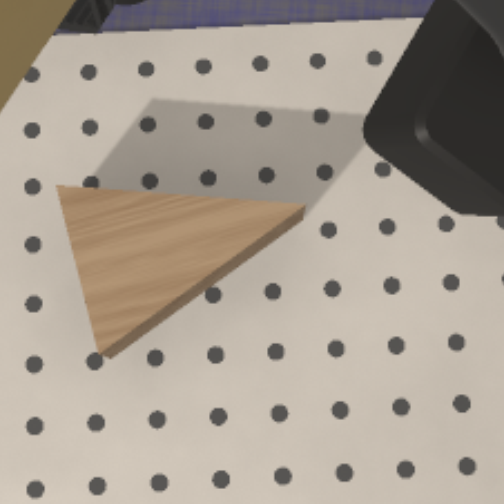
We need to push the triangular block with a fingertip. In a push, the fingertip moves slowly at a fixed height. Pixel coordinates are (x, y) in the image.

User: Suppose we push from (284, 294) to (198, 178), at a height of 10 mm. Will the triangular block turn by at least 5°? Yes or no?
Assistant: Yes
